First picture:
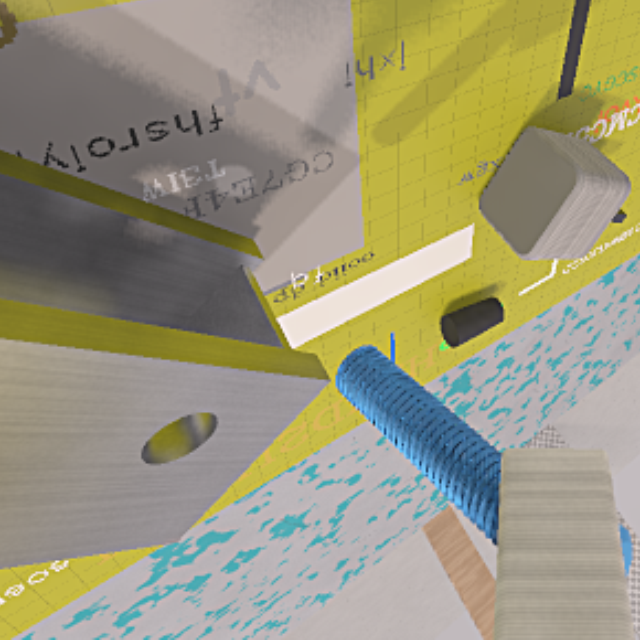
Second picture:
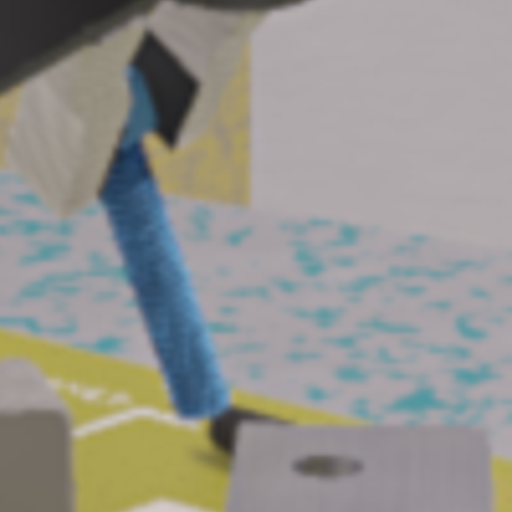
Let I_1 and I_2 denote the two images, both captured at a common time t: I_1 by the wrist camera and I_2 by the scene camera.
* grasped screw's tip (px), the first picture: [357, 368]
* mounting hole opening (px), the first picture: [180, 438]
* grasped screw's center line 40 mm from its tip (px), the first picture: [478, 479]
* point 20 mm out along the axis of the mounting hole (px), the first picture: [214, 533]
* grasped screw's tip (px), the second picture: [204, 408]
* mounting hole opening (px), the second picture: [327, 466]
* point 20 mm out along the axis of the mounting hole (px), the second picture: [328, 364]
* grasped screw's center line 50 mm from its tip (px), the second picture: [123, 175]
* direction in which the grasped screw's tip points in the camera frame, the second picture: [0.30, 0.81, 0.50]
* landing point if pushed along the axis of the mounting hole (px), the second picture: [204, 423]
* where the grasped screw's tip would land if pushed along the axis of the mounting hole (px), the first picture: [351, 357]
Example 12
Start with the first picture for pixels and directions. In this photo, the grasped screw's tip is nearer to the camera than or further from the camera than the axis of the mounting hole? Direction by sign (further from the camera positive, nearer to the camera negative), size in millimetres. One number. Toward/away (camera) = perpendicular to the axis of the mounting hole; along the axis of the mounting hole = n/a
8
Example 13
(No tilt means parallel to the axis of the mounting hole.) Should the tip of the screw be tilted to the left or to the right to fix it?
The tip should be tilted to the right.
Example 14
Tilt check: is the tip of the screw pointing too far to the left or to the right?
left
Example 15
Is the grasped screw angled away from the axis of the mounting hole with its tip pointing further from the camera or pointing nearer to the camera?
further
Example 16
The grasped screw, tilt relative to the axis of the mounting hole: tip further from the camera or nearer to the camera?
further
